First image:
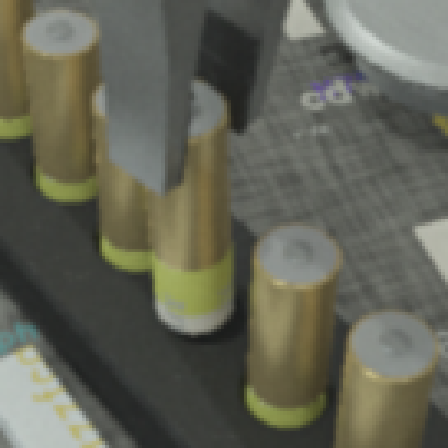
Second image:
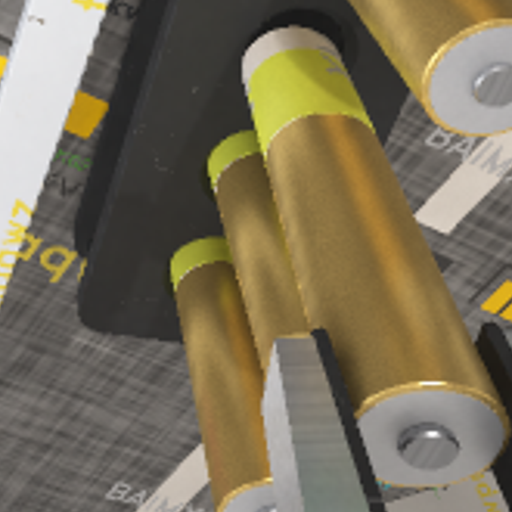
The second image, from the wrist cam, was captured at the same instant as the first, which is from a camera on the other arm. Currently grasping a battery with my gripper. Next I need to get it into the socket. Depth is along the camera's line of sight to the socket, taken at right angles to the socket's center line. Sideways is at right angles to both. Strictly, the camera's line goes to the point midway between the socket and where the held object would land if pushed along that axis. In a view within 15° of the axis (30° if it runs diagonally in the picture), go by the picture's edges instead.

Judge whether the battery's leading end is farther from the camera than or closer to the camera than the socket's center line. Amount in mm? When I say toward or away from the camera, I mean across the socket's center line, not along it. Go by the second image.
closer, 2.9 mm
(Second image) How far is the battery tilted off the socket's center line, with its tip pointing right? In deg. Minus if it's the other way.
4.2
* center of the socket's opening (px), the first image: (209, 310)
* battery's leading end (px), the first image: (194, 302)
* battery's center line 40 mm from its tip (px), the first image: (188, 190)
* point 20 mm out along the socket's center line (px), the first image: (210, 253)
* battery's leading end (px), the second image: (289, 66)
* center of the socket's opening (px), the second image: (300, 55)
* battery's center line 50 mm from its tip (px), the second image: (379, 312)
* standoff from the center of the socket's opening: 5.0 mm
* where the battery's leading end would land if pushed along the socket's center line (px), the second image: (281, 50)
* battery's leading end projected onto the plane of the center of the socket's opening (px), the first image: (194, 316)
